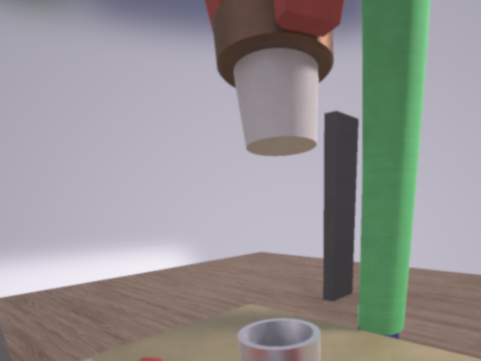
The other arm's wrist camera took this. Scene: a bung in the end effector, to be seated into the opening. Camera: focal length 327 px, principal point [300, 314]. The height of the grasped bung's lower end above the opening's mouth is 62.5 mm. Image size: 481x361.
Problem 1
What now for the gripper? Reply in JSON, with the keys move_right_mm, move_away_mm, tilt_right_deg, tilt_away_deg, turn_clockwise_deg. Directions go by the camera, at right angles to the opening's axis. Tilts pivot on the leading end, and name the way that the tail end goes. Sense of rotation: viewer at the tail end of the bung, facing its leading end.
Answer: {"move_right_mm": -3.1, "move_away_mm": -1.4, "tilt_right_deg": 2, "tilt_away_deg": -6, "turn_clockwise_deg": 0}

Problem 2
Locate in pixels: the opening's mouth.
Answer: [279, 332]

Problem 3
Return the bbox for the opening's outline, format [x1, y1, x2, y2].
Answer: [244, 320, 313, 346]

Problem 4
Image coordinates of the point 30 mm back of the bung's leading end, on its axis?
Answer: [273, 37]

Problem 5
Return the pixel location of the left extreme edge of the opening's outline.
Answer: [244, 333]

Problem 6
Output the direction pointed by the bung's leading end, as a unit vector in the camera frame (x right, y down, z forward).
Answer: [0.07, 0.97, 0.22]

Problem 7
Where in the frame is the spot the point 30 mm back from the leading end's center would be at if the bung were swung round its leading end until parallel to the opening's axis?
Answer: [277, 31]

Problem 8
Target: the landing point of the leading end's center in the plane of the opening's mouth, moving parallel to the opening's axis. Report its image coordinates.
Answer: [287, 330]
